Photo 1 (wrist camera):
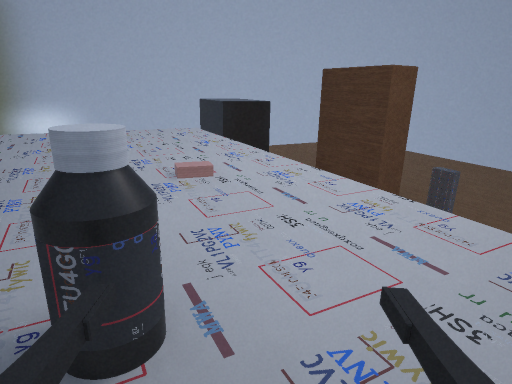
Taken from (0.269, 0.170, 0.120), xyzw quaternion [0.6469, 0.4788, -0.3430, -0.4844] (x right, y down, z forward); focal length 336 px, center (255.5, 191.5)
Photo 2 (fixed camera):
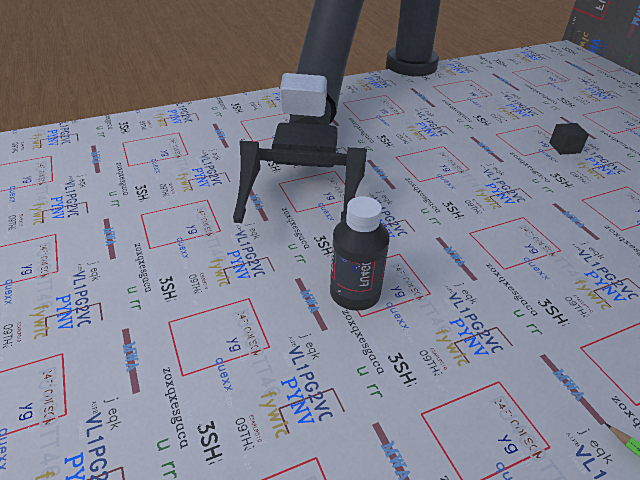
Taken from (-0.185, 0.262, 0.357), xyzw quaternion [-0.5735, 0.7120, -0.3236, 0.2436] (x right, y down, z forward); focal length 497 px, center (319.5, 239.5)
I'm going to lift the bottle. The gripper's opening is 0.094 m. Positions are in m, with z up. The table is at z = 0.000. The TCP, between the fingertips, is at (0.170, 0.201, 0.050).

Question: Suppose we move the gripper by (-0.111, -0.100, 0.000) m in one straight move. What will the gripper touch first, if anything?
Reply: The bottle

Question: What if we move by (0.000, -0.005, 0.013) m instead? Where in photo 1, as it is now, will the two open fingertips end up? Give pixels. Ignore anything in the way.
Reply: (95, 261) and (371, 265)
